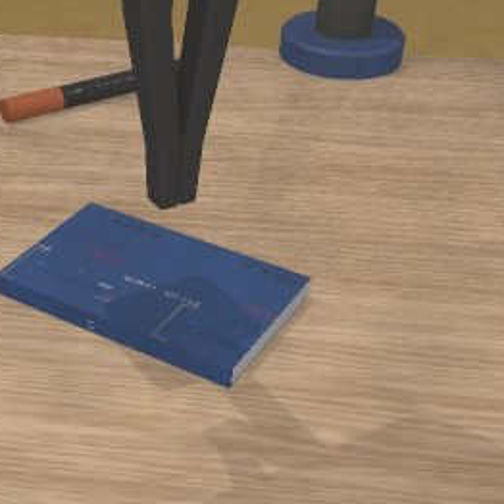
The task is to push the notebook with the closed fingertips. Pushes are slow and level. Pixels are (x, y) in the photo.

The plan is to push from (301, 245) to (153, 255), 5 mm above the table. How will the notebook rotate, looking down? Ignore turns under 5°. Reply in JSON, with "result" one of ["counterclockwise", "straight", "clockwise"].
{"result": "counterclockwise"}
